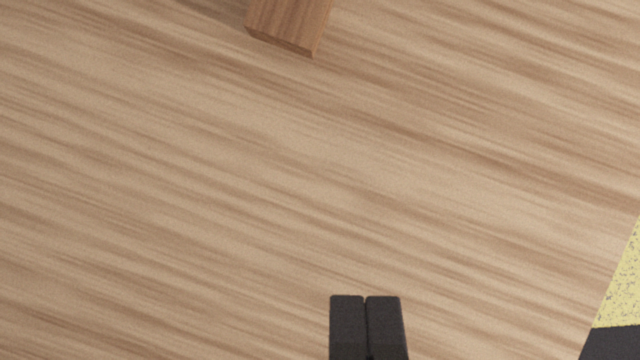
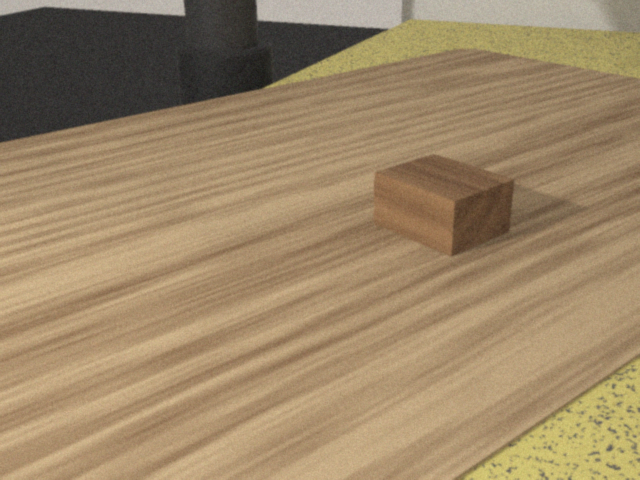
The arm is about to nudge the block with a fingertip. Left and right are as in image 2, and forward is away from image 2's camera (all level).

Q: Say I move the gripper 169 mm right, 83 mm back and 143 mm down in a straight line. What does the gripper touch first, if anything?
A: Nothing
